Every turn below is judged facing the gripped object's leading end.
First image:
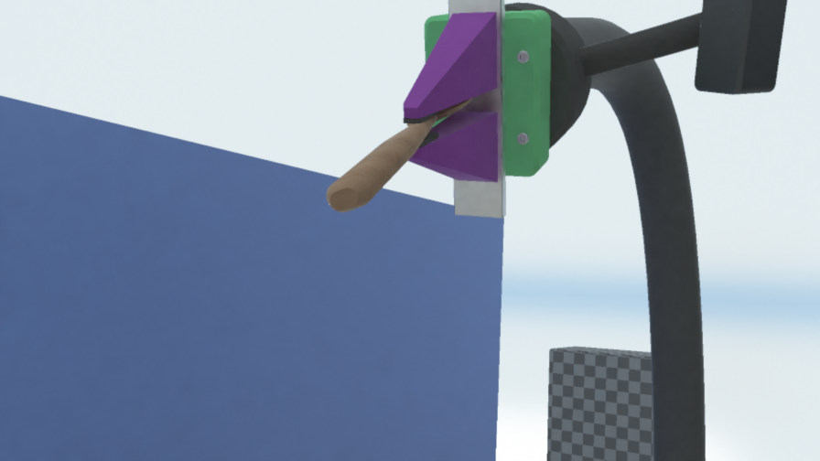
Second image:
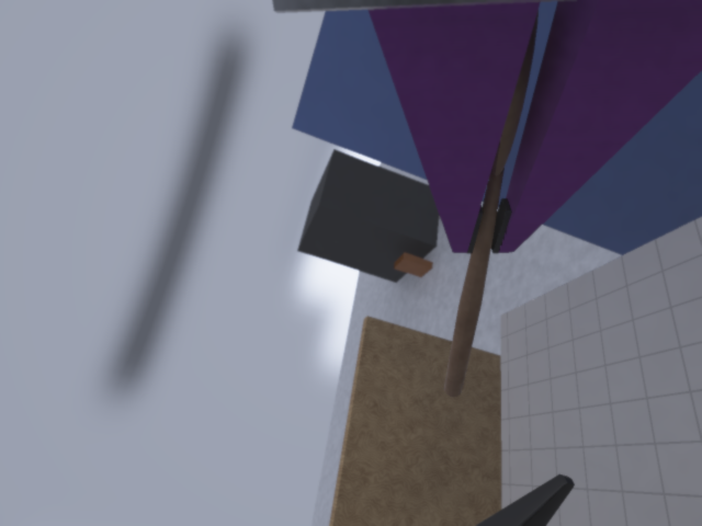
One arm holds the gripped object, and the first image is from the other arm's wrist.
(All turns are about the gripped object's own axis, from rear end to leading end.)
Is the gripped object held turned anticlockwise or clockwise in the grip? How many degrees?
Anticlockwise, 21°
